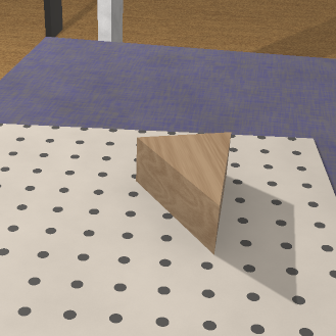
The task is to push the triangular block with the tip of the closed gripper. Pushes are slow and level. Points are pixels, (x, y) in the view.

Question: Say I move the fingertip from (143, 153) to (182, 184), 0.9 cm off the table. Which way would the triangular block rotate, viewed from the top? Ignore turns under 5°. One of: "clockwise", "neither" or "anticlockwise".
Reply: neither

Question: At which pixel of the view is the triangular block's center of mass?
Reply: (192, 178)

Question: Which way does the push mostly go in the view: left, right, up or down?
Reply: right
